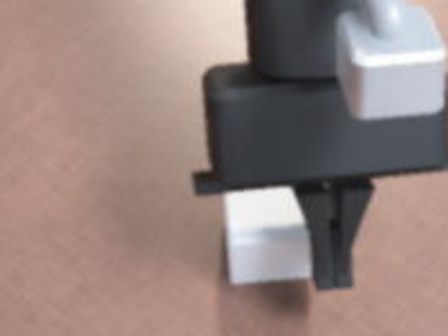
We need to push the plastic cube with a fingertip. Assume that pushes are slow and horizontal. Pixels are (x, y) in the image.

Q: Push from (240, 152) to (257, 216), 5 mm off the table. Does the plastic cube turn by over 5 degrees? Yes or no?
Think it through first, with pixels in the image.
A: In the image, it goes mostly down.
The center of mass is at (267, 226). Projected to the push's height, it's at (266, 240).
The push's line passes through the center of mass.
Pushing down, through the center of mass, slides it with almost no turn.
Answer: No
